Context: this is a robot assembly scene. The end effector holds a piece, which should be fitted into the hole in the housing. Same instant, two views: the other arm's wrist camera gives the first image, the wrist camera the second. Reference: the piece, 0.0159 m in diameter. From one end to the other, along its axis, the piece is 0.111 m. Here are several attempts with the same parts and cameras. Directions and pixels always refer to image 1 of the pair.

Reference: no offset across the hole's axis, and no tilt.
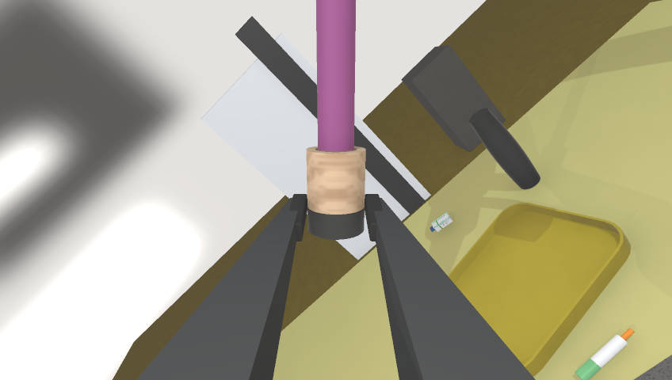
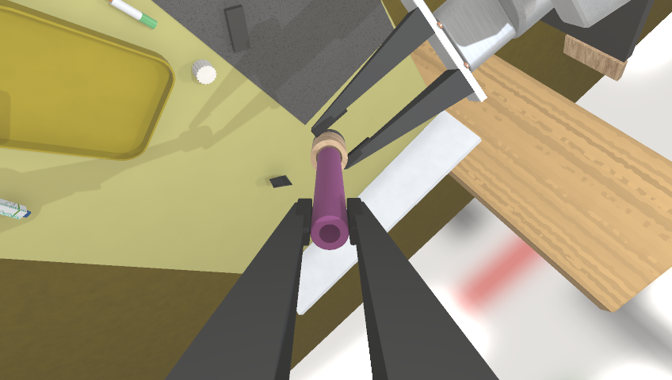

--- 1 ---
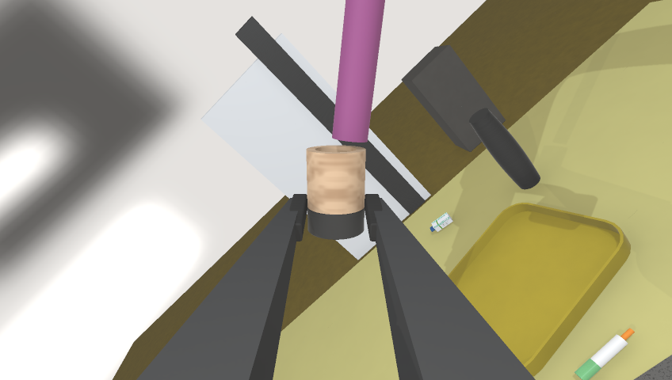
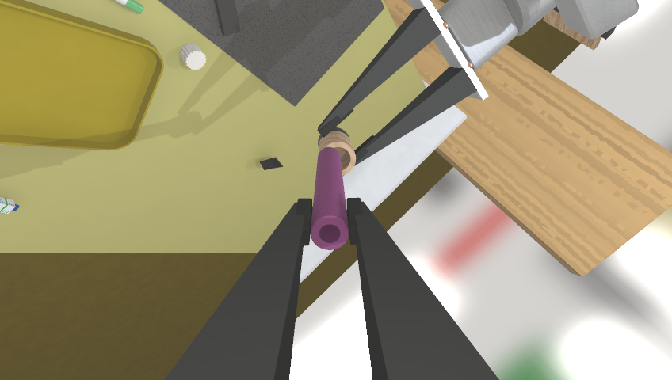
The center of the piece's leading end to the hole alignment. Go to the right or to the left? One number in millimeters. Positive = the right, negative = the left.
-6.0

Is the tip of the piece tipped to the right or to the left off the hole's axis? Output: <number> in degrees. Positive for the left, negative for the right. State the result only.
6

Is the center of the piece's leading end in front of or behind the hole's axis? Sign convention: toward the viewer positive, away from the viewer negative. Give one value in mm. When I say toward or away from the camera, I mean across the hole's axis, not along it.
-3.4

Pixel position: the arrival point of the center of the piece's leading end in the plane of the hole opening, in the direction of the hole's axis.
(349, 148)

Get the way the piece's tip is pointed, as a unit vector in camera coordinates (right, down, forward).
[-0.10, 0.96, 0.26]

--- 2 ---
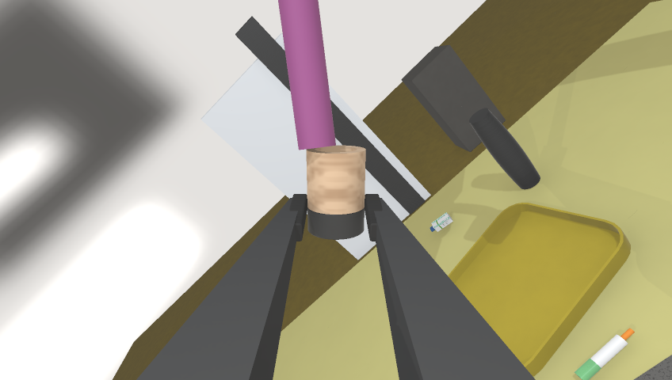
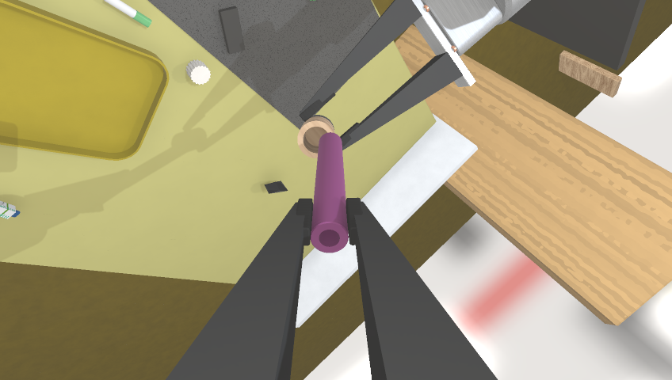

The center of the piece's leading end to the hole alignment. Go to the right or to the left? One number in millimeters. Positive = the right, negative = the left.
8.0

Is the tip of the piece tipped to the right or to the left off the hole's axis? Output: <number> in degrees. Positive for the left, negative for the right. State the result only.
-7

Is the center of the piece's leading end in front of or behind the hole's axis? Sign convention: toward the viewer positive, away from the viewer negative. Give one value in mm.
5.8

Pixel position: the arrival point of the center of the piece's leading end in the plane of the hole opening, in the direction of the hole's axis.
(317, 151)

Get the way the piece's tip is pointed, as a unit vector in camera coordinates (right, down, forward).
[0.12, 0.98, 0.14]
